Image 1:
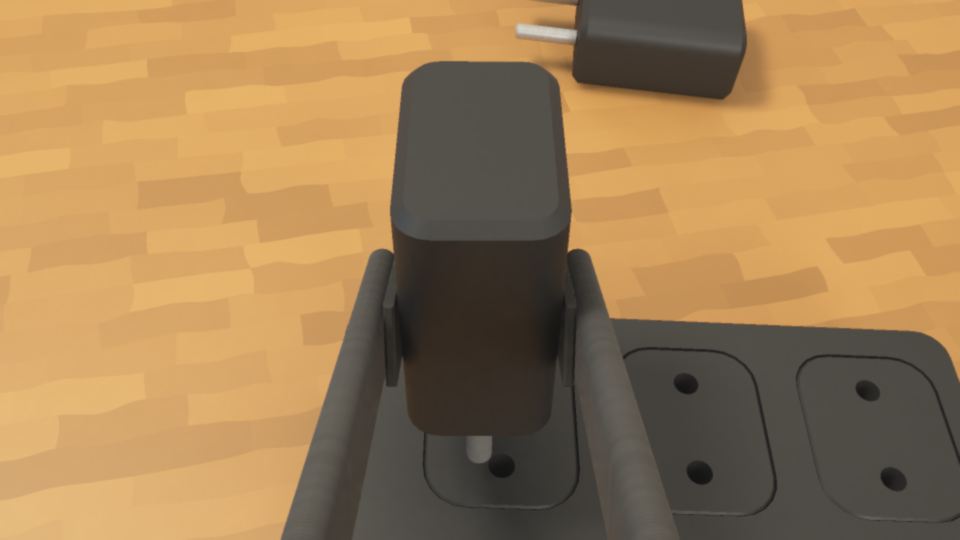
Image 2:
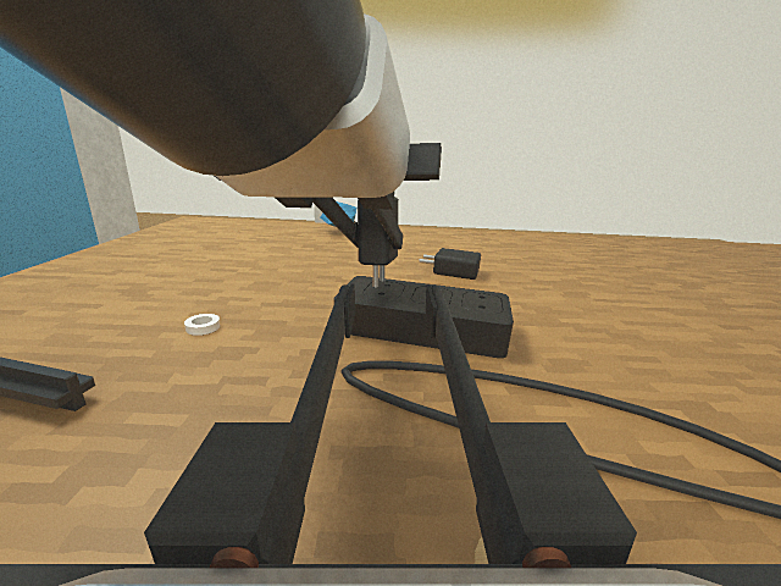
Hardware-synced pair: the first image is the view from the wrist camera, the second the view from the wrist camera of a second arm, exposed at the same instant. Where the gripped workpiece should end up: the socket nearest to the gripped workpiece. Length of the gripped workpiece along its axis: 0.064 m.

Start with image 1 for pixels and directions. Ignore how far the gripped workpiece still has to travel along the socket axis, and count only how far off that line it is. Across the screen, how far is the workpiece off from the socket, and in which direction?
4.3 mm to the left
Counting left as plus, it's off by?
4.3 mm
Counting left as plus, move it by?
-4.3 mm
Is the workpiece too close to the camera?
Yes.
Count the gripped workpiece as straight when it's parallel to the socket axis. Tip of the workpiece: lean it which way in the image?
Left
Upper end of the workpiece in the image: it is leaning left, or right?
left
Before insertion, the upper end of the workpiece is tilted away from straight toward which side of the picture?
Left
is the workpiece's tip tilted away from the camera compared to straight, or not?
no
